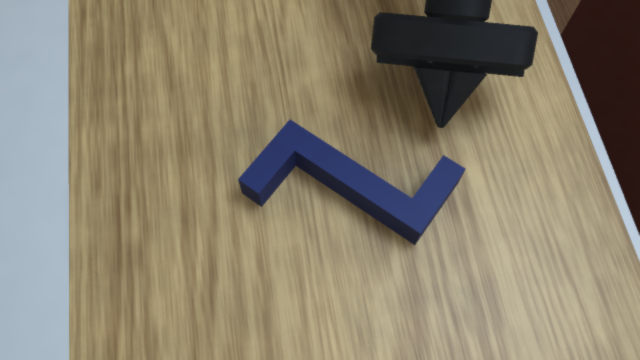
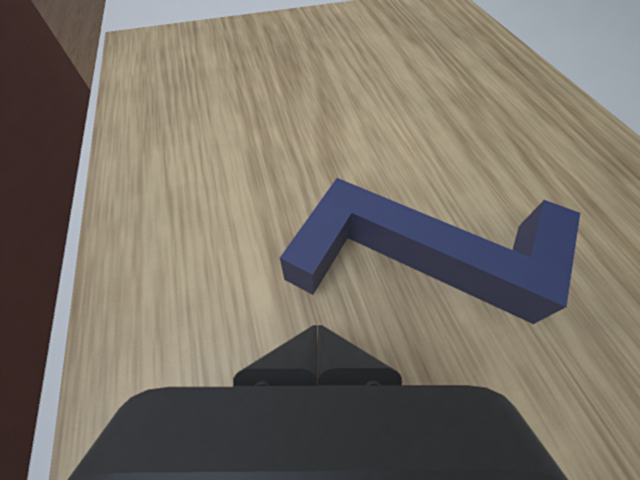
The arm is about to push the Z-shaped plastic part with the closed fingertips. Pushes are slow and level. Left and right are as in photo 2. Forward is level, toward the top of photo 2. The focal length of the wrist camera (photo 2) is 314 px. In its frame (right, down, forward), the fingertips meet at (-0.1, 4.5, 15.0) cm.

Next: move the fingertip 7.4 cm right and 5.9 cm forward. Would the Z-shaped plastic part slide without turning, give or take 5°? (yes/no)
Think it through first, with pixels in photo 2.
The push goes from (317, 334) to (446, 231).
In photo 2, it goes mostly right.
The center of mass is at (429, 246). Projected to the push's height, it's at (433, 240).
The push's line passes through the center of mass.
Pushing right, through the center of mass, slides it with almost no turn.
Answer: yes
